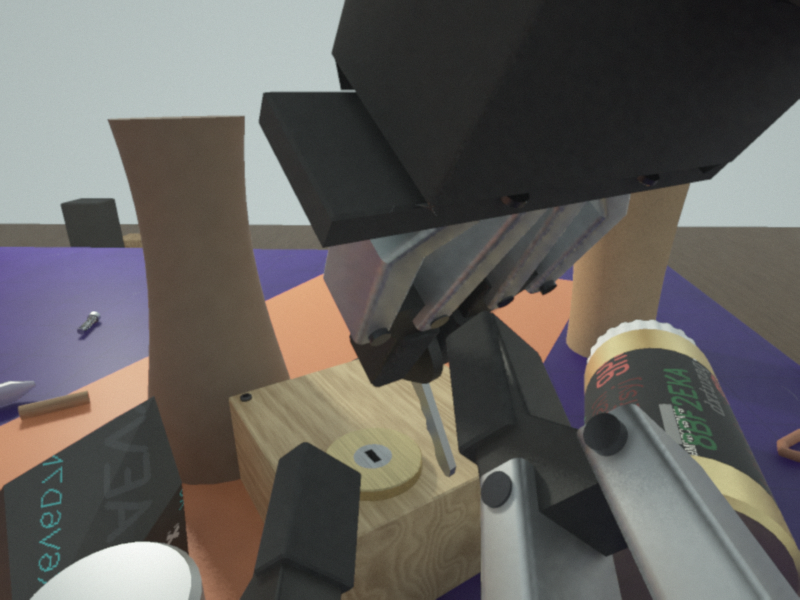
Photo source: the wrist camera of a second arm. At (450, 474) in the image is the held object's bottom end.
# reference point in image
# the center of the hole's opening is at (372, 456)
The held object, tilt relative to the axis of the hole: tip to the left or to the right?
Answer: Right

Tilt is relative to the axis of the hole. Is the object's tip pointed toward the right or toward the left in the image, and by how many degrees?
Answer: Toward the right, 17°

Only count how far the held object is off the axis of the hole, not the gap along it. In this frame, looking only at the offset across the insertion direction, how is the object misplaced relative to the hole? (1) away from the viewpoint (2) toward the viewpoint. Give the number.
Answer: 2

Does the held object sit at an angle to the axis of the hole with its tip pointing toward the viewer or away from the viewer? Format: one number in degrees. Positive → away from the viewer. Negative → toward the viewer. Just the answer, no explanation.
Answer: -12

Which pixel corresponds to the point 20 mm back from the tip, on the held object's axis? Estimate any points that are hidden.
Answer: (429, 412)

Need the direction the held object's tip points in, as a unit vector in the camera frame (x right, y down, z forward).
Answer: [0.31, 0.94, 0.14]

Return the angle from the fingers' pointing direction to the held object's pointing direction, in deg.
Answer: 58

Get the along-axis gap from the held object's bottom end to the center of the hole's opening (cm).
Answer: 0.30

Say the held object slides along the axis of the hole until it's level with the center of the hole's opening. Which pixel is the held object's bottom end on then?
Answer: (449, 482)
